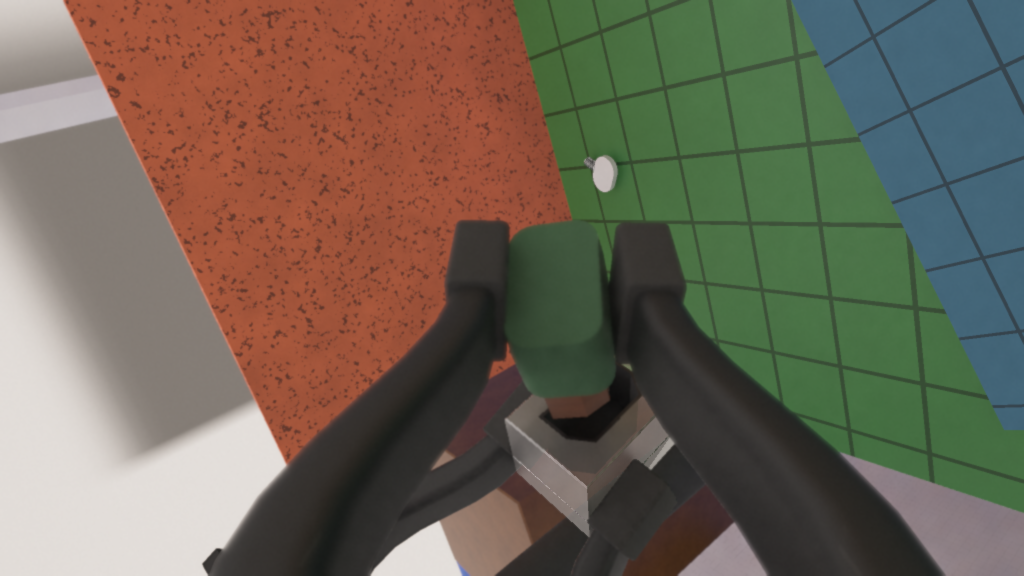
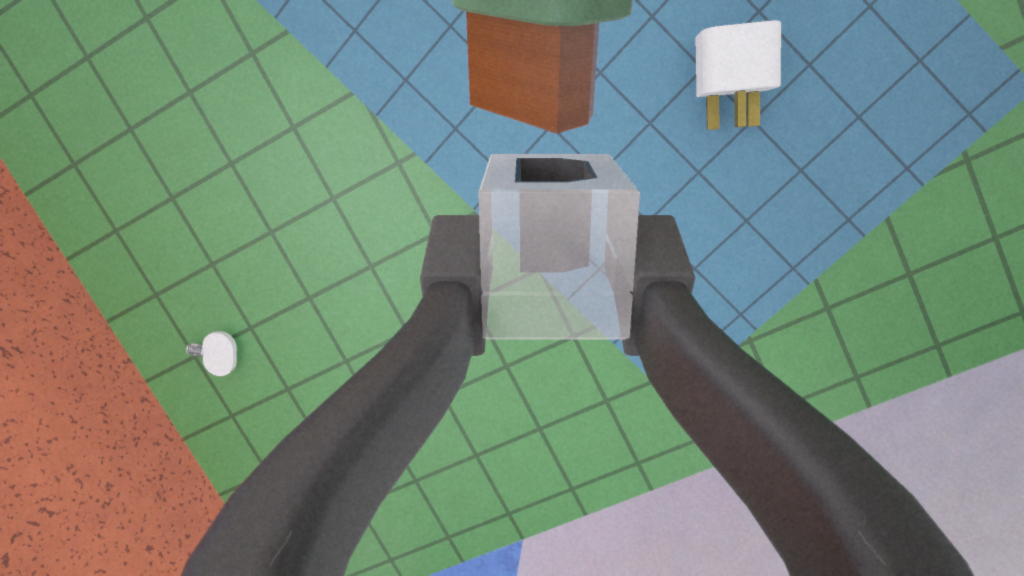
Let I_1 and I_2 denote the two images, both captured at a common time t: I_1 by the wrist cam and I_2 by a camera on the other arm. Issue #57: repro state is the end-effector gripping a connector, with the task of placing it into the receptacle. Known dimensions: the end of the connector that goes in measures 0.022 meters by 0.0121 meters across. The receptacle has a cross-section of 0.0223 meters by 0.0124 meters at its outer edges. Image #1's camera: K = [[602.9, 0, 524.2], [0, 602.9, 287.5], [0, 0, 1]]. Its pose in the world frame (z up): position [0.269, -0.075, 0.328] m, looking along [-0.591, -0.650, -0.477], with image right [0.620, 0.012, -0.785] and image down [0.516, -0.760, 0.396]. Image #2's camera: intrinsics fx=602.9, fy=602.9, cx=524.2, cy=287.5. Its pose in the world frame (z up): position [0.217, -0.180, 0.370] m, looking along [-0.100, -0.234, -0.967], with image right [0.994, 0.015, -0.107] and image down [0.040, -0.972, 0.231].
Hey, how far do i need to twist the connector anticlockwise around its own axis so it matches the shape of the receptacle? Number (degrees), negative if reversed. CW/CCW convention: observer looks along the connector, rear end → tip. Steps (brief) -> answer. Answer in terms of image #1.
Across its tip, its midline runs from [553, 372] to [607, 368]
Matched to the receptacle, that would run from [560, 356] to [601, 385]
So it's rolled about 42° anticlockwise
Final answer: -42
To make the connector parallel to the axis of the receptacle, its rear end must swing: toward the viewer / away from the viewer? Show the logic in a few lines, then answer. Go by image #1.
Tip at [580, 370]
30 mm back along its center line: [556, 291]
If it were straight, that would be at [575, 273]
The difference has a component of 15.7 px toward the viewer
At about 3.87 px/mm, that's 15.7 / 3.87 = 4.1 mm
Its rear end leans asin(4.1 / 30) = 8° that way, so its tip points away from the viewer
Final answer: Away
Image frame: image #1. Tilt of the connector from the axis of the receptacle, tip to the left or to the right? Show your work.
Tip at [580, 370]
30 mm back along its center line: [556, 291]
If it were straight, that would be at [575, 273]
The difference has a component of 19.1 px to the left
At about 5.47 px/mm, that's 19.1 / 5.47 = 3.5 mm
Its rear end leans asin(3.5 / 30) = 7° that way, so its tip points to the right
Final answer: Right
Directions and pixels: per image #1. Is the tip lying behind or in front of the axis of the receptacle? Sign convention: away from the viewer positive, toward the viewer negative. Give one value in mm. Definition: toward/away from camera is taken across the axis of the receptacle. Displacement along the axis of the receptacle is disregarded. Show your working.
Image #1: tip at [580, 370], receptacle at [596, 400]
Image #2: tip at [536, 112], receptacle at [554, 169]
Let g be the gap along the axis, d the offset away from image #1's camera, and s the offset to the right in image #1
s ≈ -3.3 mm
In image #1 it looks 6.6 mm out along the axis: 0.55 g + 0.83 d + 0.02 s = 6.6
In image #2 it looks 9.6 mm out along the axis: 0.98 g + 0.13 d + 0.13 s = 9.6
Solving: g = 10.1 mm, d = 1.4 mm
Final answer: 1.4
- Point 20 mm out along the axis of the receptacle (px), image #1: [594, 346]
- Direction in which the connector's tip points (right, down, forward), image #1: [0.22, 0.58, 0.78]
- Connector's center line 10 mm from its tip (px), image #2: [537, 51]
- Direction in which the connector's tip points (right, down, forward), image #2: [-0.01, 0.85, 0.53]
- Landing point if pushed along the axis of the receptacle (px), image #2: [536, 170]
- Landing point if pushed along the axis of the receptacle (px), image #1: [581, 396]
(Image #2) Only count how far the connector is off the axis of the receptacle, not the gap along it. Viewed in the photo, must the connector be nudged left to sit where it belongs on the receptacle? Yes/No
No
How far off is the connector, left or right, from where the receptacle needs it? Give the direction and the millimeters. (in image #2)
3.2 mm left
